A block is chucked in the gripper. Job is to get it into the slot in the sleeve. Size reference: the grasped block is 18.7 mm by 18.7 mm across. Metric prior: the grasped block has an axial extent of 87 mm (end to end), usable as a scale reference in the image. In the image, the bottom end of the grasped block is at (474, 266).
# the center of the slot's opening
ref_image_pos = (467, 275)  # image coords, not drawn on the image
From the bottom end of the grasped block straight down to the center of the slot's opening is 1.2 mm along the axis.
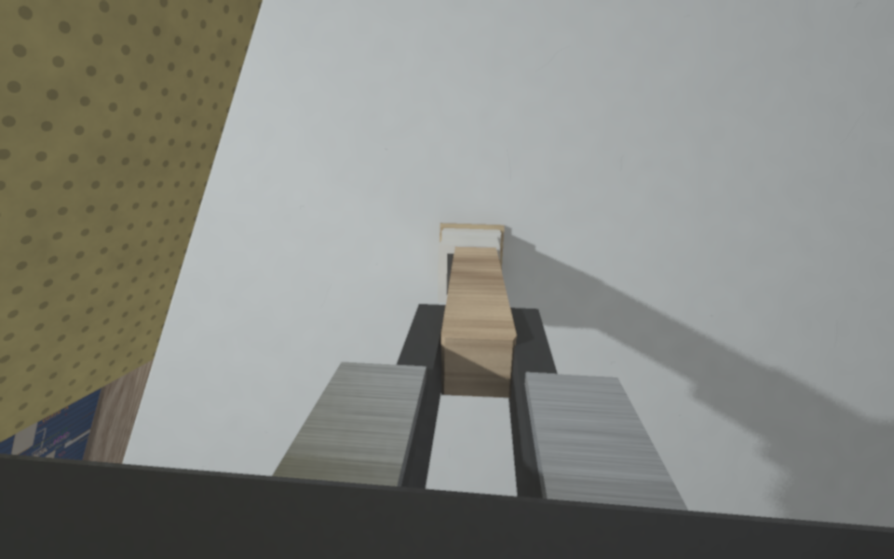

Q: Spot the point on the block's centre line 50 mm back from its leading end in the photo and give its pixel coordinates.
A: (475, 309)

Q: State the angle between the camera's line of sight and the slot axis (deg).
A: 14°

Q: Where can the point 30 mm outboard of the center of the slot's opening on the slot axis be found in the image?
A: (465, 292)

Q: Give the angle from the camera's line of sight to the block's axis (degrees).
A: 18°

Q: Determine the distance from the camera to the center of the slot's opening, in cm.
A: 18.3 cm

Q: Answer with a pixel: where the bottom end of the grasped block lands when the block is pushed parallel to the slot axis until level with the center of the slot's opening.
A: (474, 265)

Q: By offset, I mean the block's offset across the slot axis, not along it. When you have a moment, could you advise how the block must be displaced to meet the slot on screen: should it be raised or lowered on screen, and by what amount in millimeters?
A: Lowered, 4.8 mm

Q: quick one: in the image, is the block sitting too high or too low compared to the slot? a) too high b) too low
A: a

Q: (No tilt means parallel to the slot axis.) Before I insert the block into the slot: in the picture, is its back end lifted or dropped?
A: Dropped

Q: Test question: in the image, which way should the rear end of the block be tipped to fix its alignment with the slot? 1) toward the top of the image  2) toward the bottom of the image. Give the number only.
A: 1

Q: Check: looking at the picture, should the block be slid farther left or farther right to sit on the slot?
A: Farther left

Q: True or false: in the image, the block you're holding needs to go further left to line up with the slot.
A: True
